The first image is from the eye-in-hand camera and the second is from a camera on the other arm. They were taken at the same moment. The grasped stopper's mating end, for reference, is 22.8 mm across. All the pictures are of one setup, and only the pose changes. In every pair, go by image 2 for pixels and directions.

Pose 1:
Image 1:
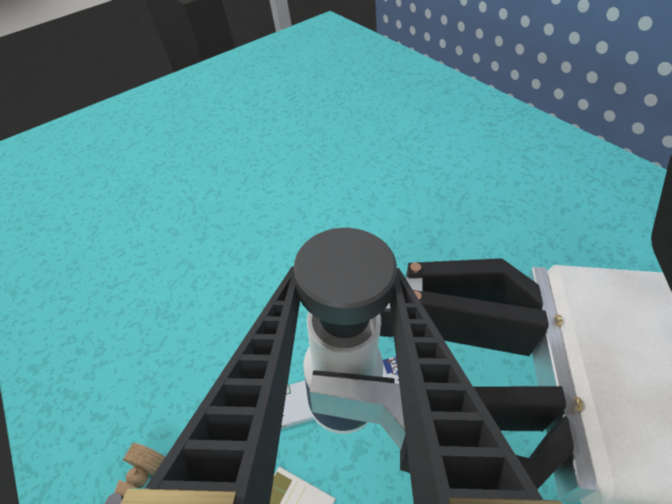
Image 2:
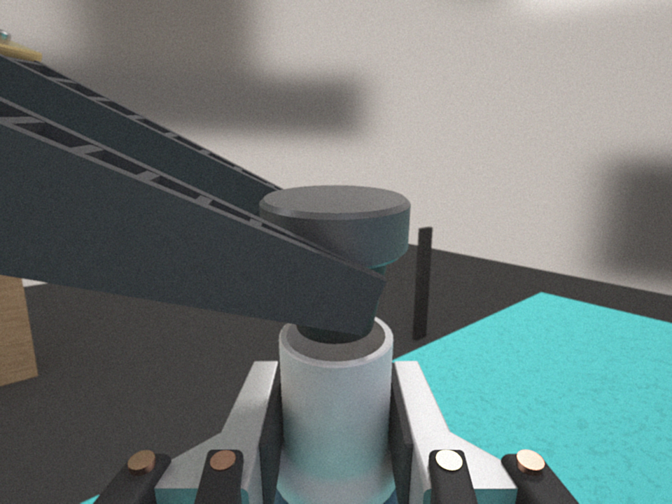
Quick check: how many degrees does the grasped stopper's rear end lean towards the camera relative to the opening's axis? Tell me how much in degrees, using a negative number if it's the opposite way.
0
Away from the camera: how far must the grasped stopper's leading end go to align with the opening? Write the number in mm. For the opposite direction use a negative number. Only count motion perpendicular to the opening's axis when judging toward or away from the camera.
0.2
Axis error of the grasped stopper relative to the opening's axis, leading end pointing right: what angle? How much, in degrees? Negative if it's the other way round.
0
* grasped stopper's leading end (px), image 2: (334,323)

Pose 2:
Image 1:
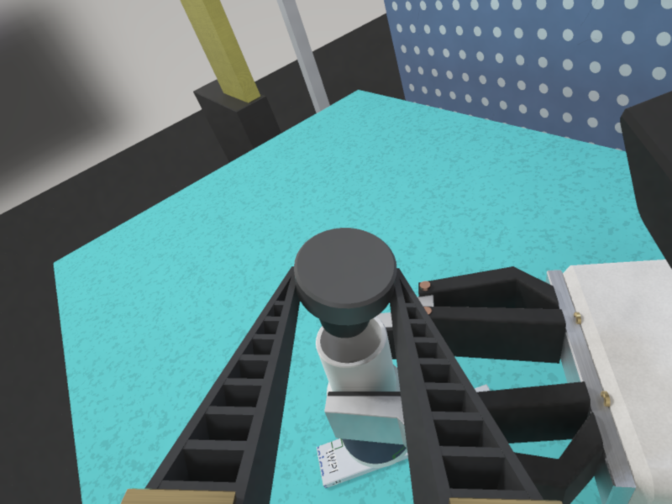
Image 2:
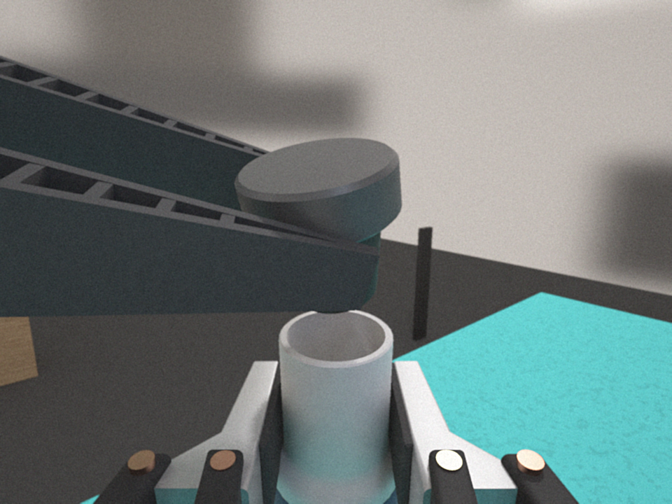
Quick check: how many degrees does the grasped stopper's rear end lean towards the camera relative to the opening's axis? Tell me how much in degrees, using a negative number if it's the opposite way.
12
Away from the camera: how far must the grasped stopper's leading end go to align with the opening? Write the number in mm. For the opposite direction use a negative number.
-0.2
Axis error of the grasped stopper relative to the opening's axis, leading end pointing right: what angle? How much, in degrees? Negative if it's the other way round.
8
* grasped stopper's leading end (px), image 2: (337,288)

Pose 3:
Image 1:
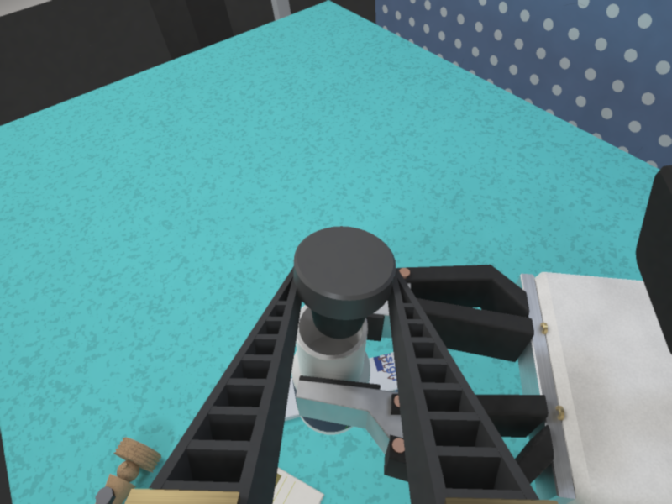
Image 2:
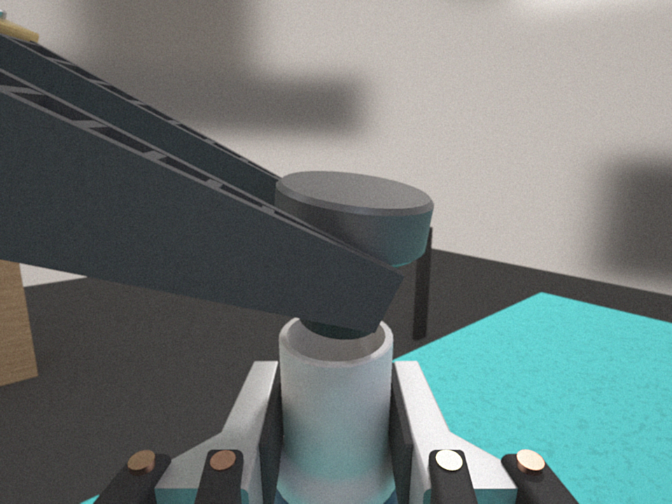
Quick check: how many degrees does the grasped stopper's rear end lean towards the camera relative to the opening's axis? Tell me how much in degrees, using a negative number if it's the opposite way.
3
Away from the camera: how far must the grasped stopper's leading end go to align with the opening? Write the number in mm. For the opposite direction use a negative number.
2.5
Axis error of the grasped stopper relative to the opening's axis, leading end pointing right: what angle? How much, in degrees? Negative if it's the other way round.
-7
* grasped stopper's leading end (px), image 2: (337,317)
